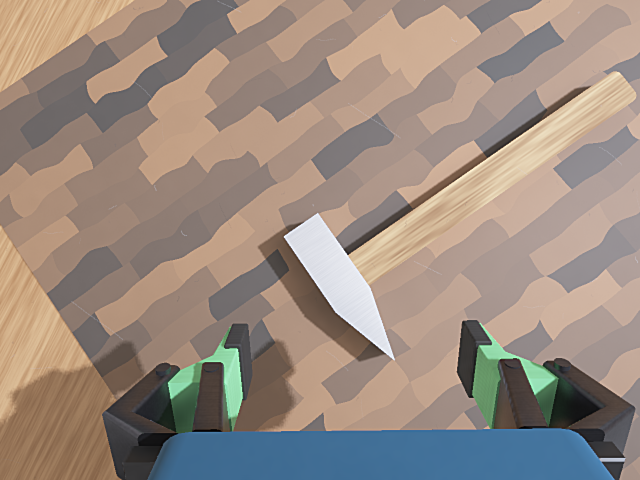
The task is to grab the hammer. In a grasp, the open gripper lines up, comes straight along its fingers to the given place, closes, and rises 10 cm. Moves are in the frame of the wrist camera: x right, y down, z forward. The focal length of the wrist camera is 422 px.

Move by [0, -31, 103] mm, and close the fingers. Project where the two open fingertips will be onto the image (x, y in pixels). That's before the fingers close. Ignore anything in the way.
[277, 256] and [404, 254]

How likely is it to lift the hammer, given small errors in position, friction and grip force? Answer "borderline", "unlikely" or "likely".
unlikely

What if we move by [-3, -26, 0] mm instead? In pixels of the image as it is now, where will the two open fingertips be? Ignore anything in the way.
[242, 280] and [450, 277]
